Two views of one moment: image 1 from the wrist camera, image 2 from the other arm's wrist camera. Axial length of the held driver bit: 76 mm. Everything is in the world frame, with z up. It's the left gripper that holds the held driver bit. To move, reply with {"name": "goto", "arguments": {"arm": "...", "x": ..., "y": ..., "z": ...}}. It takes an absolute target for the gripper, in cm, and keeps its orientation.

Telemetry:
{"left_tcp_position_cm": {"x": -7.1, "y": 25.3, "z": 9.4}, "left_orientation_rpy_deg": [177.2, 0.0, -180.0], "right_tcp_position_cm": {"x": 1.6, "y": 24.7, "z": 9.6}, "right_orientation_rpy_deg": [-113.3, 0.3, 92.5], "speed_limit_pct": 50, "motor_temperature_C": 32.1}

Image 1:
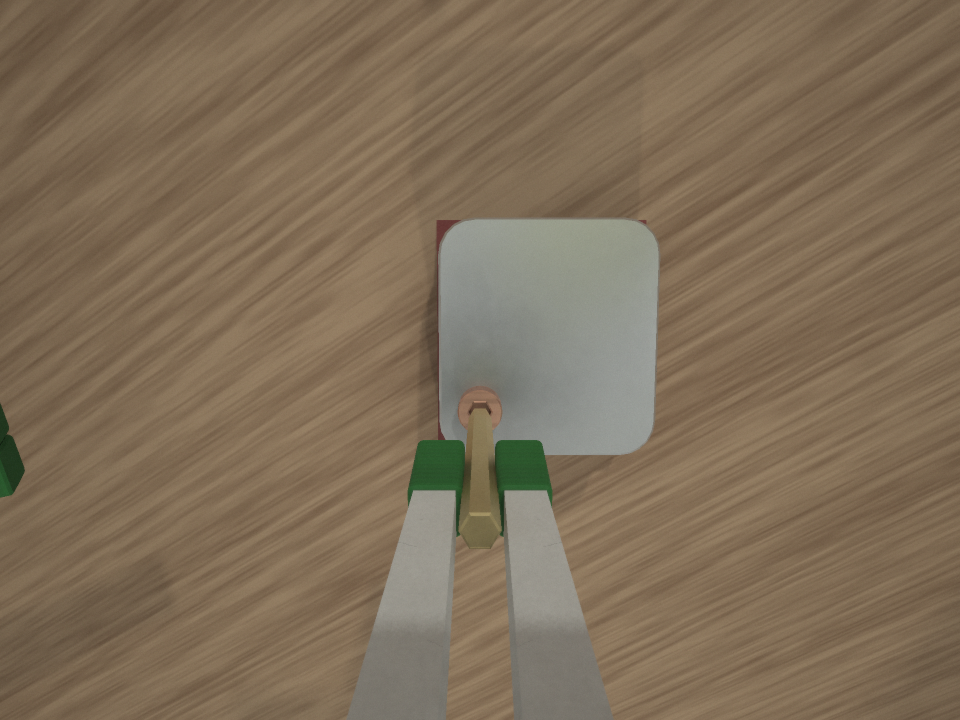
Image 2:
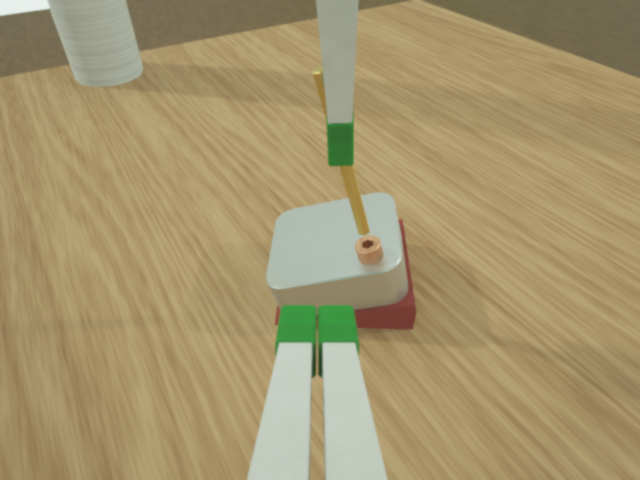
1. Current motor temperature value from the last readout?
32.1 C

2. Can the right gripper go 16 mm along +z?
{"name": "goto", "arguments": {"arm": "right", "x": 1.6, "y": 24.7, "z": 11.2}}
